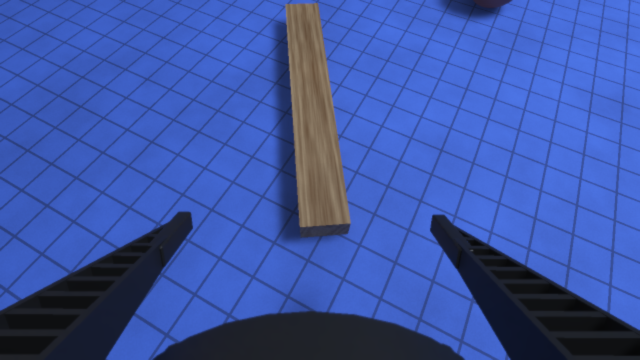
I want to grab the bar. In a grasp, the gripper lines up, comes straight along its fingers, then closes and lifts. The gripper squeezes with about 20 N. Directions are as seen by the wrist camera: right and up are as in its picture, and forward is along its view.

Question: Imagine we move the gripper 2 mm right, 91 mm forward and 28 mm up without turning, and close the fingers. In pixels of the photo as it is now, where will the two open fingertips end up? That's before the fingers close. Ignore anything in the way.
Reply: (248, 161) and (388, 163)

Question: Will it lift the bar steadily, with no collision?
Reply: Yes

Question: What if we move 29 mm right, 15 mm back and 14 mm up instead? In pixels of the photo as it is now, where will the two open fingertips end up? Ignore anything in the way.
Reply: (261, 184) and (529, 187)

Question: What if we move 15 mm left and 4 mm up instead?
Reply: (154, 208) and (392, 211)
